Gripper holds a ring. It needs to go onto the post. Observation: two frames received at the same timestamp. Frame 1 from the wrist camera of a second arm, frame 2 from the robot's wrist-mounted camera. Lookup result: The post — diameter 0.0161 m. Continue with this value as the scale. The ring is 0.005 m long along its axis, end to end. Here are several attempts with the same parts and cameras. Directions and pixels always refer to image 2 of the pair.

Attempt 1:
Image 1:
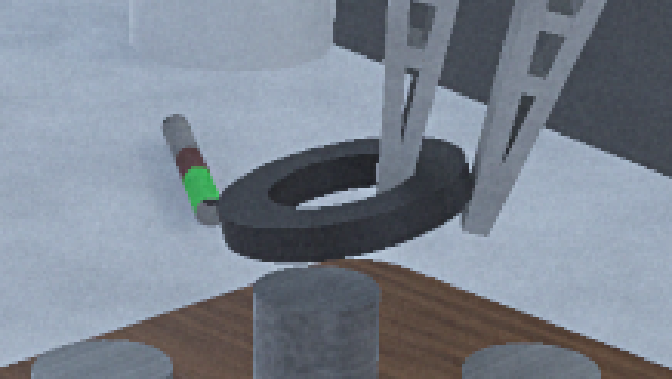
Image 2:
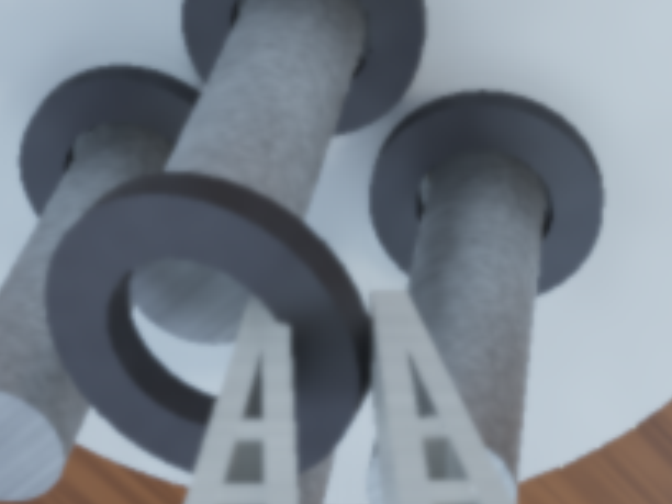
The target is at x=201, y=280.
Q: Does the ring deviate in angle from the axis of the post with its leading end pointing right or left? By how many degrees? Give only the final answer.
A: 12° right
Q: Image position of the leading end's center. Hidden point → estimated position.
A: x=217, y=318

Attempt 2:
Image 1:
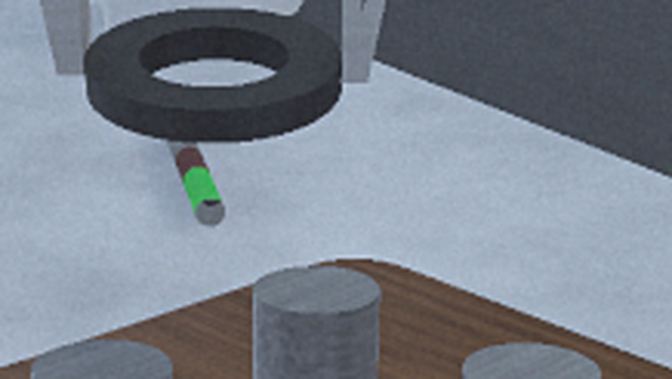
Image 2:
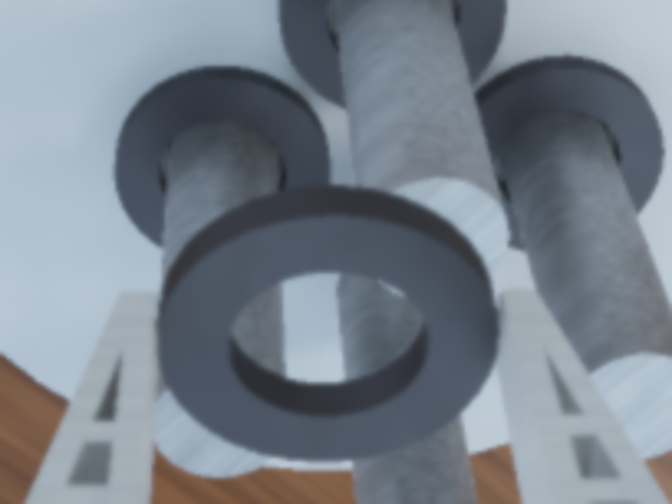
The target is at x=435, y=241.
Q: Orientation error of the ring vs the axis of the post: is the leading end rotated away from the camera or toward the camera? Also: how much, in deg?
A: 8° toward
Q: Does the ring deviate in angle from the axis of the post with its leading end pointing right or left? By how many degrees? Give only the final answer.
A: 1° right
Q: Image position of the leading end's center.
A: x=326, y=313
